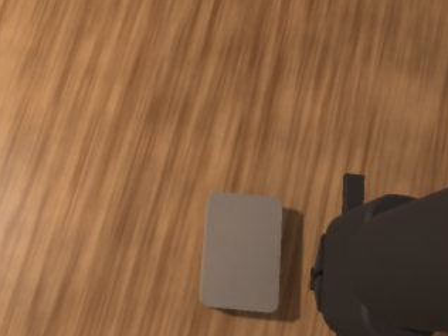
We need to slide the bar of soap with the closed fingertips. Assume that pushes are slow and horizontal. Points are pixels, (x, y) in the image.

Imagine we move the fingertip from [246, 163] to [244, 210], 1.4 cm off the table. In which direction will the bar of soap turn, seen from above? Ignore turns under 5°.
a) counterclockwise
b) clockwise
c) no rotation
c
